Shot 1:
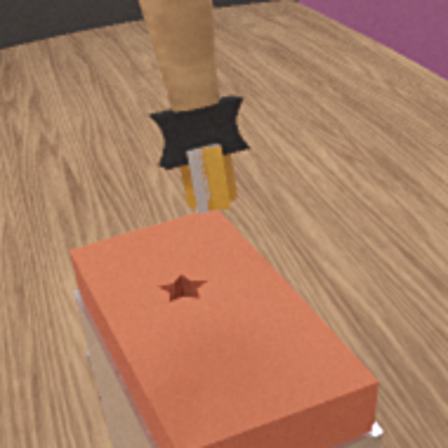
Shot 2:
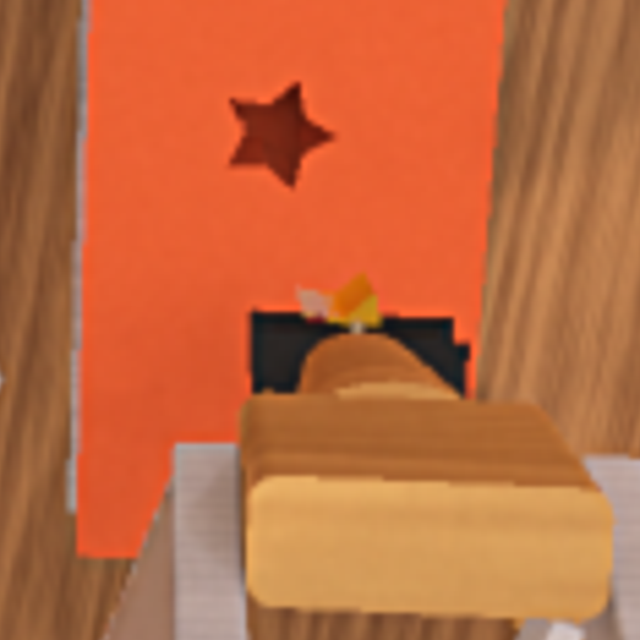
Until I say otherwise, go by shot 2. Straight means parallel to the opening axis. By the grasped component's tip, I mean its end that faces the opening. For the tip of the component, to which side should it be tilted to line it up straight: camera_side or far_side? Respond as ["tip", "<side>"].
["tip", "camera_side"]
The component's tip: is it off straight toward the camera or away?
Away, by 11°.
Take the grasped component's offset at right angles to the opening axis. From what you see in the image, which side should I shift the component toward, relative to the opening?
The left
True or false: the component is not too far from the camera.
False
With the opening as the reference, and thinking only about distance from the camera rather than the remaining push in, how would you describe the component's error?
Further from the camera than the target
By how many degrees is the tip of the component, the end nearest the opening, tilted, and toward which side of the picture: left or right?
2° to the left
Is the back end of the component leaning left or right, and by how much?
Right, 2°
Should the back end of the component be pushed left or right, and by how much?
Left, 2°
